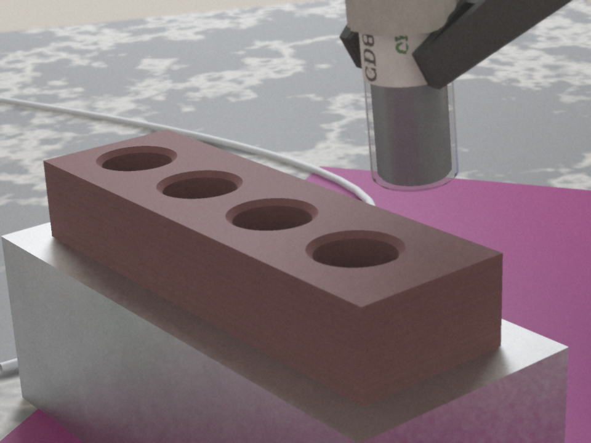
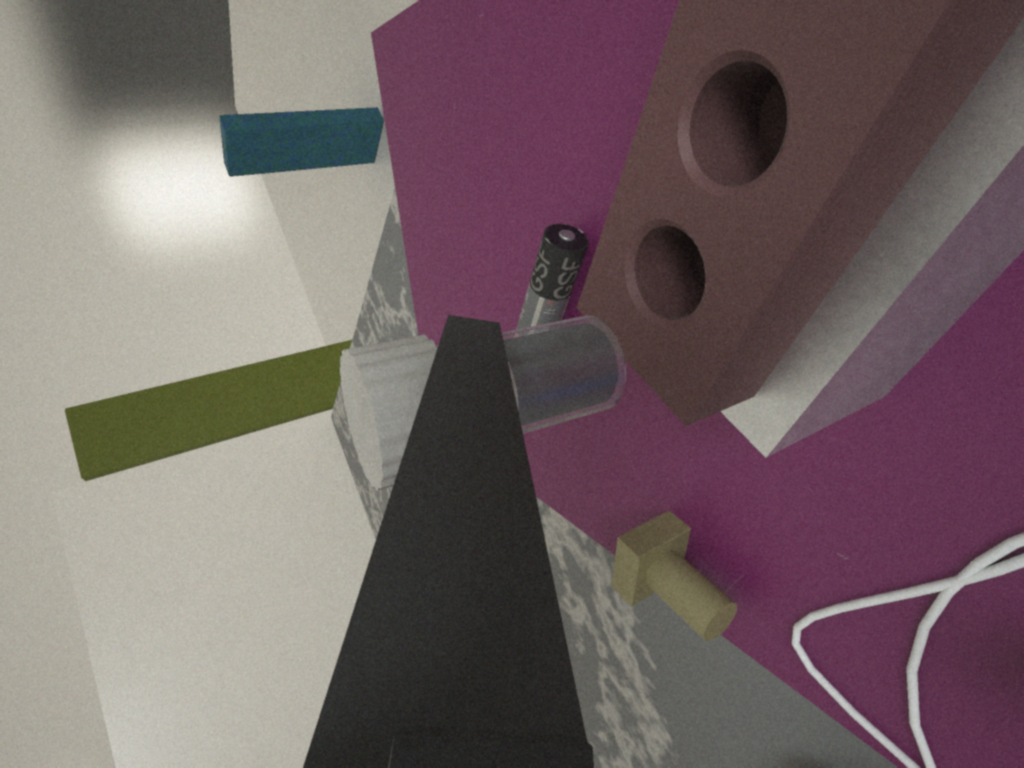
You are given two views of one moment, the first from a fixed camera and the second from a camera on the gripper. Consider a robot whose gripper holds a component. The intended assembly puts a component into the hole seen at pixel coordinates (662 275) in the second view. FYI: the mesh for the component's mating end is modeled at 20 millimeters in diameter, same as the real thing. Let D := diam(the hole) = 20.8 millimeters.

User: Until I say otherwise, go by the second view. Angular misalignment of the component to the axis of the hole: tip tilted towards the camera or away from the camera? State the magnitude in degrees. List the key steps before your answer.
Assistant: If it were straight, the component would be seen about 54° from end-on
It's seen about 56° from end-on
Its tail end leans 56 - 54 = 2° away from the camera, so its tip points towards the camera
So: towards, 2°
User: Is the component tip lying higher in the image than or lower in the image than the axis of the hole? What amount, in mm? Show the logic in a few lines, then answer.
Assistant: Tip at (598, 361), hole at (662, 275)
Gap along the axis ≈ 19.2 mm
Pushed straight in, it lands at (664, 340)
Its miss has a component of 63.2 px down in the image
Scale that way ≈ 4.52 px/mm
Offset = 63.2 / 4.52 = 14.0 mm
So: lower, 14.0 mm
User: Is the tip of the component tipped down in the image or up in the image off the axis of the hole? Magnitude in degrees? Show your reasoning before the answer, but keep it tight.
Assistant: Tip at (598, 361)
50 mm back along its center line: (363, 419)
If it were straight, that would be at (370, 435)
The difference has a component of 17.2 px up in the image
At about 5.82 px/mm, that's 17.2 / 5.82 = 3.0 mm
Its tail end leans asin(3.0 / 50) = 3° that way, so its tip points down in the image
So: down, 3°
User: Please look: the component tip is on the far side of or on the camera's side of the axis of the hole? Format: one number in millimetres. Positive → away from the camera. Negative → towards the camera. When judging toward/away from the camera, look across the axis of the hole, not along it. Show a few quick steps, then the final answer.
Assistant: The second view: tip at (598, 361), hole at (662, 275)
The first view: tip at (415, 176), hole at (355, 248)
Let g be the gap along the axis, d the offset away from the second view's camera, and s the offset downward in the second view
s ≈ 14.0 mm
In the second view it looks 16.3 mm out along the axis: 0.72 g + 0.7 d - 0.05 s = 16.3
In the first view it looks 16.0 mm out along the axis: 0.93 g - 0.38 d + 0.01 s = 16.0
Solving: g = 19.0 mm, d = 4.7 mm
So: 4.7
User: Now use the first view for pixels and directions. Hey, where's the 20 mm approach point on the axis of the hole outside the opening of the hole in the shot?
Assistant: (353, 168)
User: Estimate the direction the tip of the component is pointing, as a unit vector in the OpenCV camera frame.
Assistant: [0.10, 0.91, 0.40]
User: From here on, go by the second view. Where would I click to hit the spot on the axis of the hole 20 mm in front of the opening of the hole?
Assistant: (590, 293)
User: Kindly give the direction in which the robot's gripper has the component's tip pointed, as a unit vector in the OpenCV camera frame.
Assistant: [0.88, -0.21, 0.43]
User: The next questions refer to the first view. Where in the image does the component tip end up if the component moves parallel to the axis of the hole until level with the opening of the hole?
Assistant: (415, 254)
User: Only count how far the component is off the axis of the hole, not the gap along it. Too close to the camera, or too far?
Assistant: Too close.
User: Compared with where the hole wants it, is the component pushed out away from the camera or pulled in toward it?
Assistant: Pulled in
